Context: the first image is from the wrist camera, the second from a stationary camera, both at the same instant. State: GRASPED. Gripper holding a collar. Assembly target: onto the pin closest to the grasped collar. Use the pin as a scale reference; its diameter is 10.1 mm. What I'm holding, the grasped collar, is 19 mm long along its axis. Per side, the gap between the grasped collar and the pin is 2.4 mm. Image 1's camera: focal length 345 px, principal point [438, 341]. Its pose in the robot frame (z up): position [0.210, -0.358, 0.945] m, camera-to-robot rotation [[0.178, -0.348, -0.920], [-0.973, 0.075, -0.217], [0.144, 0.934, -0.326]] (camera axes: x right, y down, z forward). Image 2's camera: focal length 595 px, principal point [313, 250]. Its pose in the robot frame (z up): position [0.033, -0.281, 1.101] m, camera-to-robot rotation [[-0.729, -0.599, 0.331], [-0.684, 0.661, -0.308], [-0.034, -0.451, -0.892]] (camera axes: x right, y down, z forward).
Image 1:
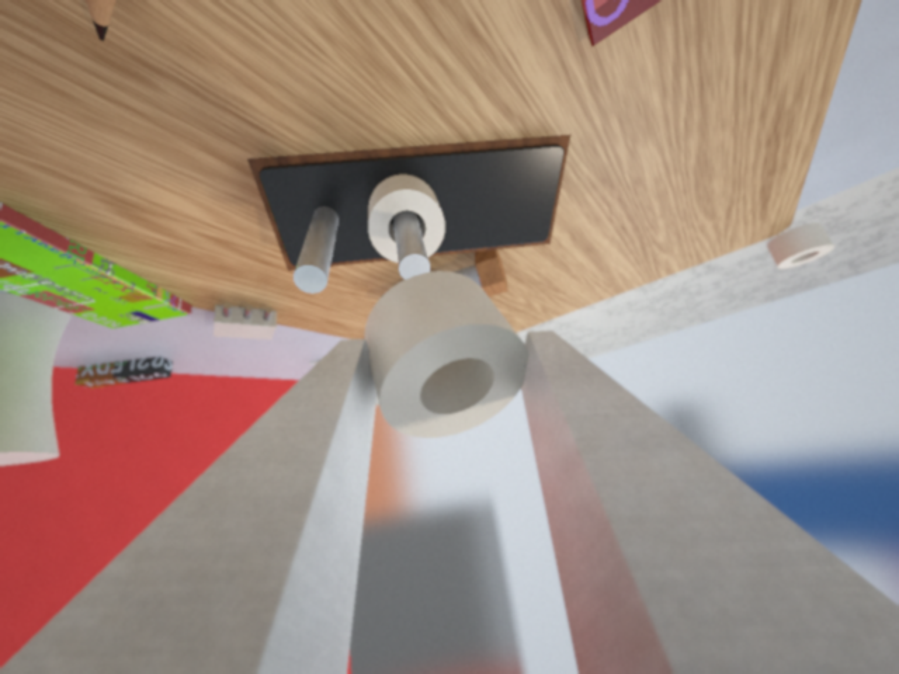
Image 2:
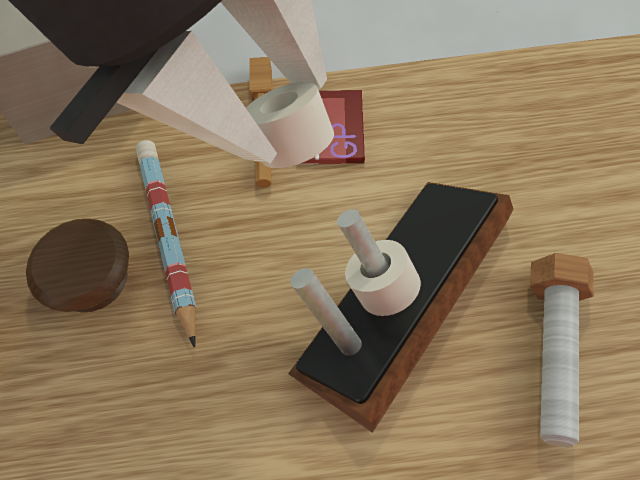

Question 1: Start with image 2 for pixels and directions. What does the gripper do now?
Tilt the collar's back end 7.4° left and 5.3° closer to the camera, pivoting on its leading end. Shift the collar 2.8 mm right and 5.1 mm closer to the camera. Then guide it straight on.
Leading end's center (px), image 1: [430, 329]
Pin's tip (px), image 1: [414, 268]
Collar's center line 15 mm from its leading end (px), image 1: [451, 374]
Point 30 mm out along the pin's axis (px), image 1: [425, 325]
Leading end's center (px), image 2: [297, 146]
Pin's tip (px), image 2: [348, 218]
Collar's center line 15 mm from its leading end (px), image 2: [282, 111]
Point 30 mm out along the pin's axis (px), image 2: [317, 165]
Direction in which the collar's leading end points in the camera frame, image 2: [0.34, 0.75, 0.57]
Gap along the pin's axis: 39.0 mm
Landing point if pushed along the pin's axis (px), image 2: [338, 215]
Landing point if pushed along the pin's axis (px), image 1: [414, 252]
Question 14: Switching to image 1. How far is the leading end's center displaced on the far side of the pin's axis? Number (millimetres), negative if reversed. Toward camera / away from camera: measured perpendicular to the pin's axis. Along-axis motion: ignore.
-5.7
